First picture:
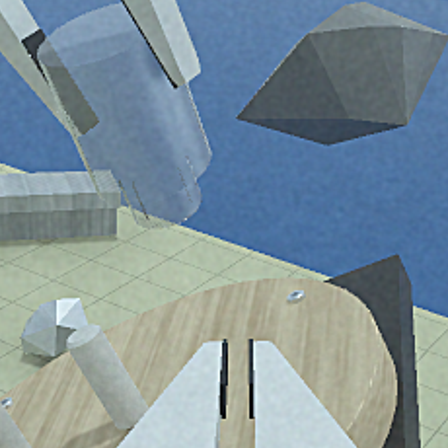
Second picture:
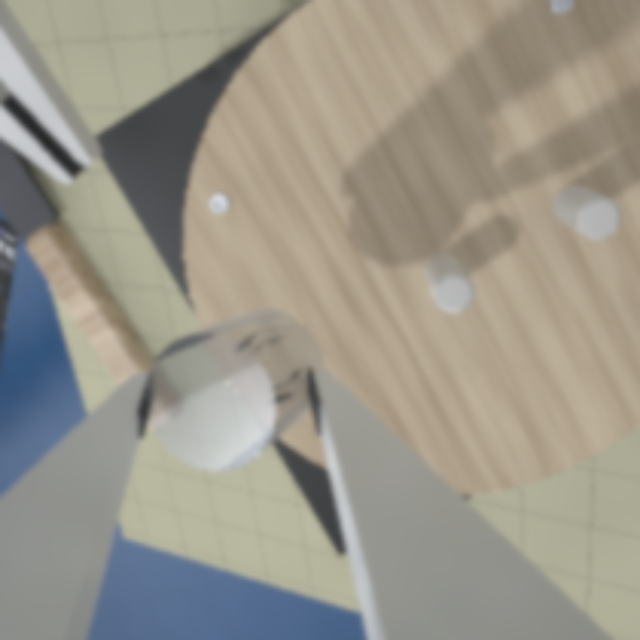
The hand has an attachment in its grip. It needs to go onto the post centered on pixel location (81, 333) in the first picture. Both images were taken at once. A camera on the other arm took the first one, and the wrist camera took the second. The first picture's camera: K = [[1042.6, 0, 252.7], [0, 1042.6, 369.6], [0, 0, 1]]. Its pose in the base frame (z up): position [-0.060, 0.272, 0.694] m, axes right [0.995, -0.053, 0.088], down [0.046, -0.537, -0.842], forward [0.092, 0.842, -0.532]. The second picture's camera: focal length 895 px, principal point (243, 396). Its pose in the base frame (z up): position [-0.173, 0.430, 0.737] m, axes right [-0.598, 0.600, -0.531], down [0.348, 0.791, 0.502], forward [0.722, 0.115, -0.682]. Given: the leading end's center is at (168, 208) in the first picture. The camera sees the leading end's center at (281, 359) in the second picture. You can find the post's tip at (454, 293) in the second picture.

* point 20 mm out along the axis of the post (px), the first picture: (30, 252)
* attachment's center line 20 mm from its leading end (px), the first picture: (130, 111)
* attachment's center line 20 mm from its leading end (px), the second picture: (242, 382)
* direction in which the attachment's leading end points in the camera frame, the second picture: [0.36, -0.23, 0.91]
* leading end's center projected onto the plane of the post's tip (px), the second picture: (288, 332)
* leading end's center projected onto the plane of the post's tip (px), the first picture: (217, 300)
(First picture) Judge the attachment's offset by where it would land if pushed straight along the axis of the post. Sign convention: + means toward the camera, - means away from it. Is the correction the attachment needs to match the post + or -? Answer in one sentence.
The correction is -.
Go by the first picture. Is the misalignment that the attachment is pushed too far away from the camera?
No
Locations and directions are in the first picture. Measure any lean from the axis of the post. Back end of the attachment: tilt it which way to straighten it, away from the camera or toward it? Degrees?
Away from the camera, 15°
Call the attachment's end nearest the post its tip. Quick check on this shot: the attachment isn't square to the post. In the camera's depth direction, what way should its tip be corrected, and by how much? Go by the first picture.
Toward the camera, 15°
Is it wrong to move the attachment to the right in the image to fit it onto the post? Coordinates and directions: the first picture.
Yes
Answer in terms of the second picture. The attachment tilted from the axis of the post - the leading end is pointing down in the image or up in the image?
down
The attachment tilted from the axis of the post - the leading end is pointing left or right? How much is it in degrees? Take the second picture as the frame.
15° right
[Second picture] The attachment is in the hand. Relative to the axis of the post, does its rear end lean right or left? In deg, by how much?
15° left
